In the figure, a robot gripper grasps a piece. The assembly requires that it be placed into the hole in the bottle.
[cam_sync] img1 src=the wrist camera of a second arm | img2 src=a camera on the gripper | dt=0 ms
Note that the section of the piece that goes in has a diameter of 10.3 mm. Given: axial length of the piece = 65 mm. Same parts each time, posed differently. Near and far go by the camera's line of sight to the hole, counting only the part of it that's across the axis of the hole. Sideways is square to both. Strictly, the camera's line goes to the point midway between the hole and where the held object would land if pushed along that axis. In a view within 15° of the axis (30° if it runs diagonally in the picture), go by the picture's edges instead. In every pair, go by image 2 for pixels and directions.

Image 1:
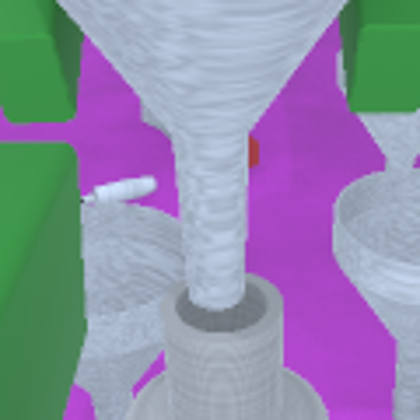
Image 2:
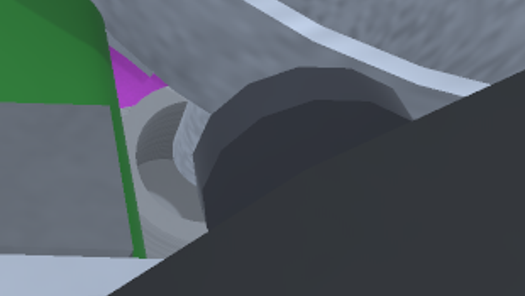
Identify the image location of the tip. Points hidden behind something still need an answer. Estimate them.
[210, 153]

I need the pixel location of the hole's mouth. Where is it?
[199, 159]

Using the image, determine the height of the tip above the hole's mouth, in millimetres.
2

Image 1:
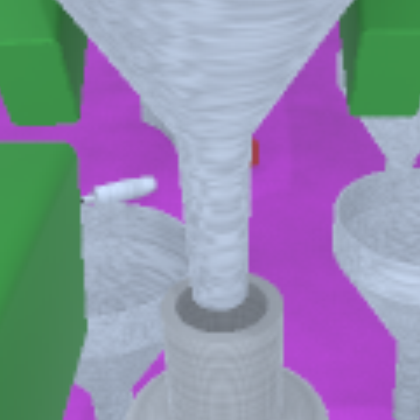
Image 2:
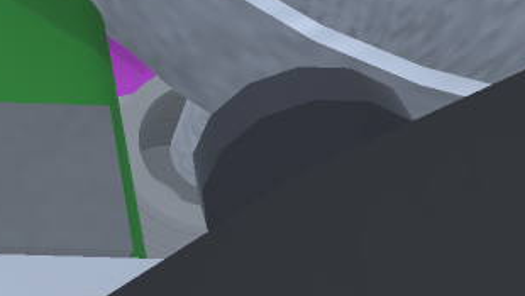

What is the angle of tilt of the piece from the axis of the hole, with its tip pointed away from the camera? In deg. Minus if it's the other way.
0

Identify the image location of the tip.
[208, 153]

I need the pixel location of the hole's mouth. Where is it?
[202, 143]

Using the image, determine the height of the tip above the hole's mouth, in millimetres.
1

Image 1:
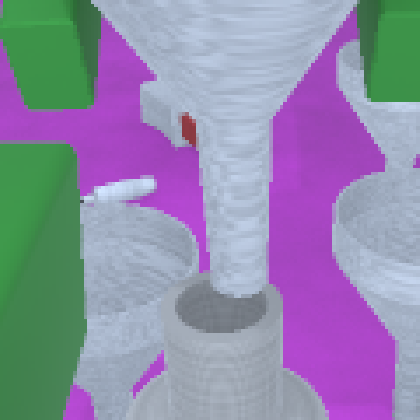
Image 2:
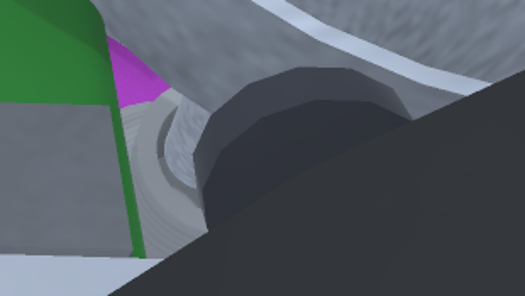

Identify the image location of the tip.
[202, 153]

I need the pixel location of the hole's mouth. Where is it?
[219, 153]

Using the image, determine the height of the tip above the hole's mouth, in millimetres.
3
